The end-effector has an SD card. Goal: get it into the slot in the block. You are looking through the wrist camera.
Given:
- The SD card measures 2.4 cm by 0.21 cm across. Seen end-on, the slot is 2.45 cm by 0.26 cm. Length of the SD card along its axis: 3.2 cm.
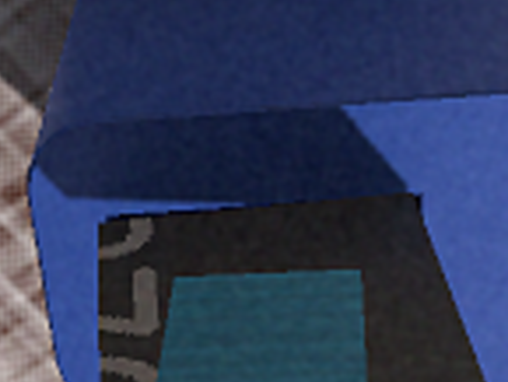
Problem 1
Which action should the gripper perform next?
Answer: Tilt the SD card's rear end 5° to the left, pivoting on its leading end. Shift the SD card 0.6 mm to the right and 0.8 mm further from the camera. Then push it straight in.

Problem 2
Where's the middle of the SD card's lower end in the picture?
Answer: (257, 218)

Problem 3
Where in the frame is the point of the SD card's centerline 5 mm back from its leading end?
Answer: (263, 249)

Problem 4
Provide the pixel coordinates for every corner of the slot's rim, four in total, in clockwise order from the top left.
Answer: (104, 215), (422, 193), (423, 223), (108, 245)

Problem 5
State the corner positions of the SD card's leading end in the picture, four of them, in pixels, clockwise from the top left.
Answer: (97, 221), (411, 190), (412, 214), (100, 246)

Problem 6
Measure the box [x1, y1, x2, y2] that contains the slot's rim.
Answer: [104, 193, 423, 245]

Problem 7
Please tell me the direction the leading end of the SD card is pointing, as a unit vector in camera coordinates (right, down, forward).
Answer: [-0.12, -0.48, 0.87]

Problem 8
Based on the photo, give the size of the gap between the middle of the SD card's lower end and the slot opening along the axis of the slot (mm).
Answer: 1.3 mm

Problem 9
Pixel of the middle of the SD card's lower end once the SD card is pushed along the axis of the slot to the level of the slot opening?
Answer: (257, 210)
